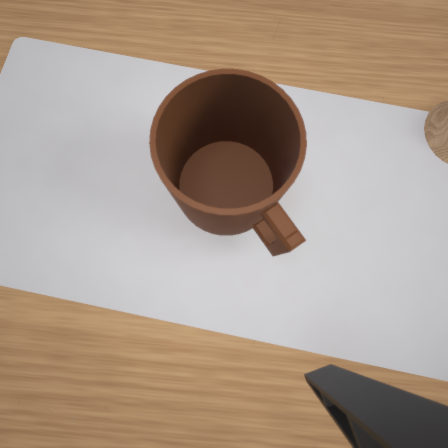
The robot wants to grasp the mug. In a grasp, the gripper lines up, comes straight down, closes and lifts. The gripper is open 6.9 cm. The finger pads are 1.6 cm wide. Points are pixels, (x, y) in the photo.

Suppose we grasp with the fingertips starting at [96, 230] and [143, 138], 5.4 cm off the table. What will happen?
The fingers miss it, and close on air.
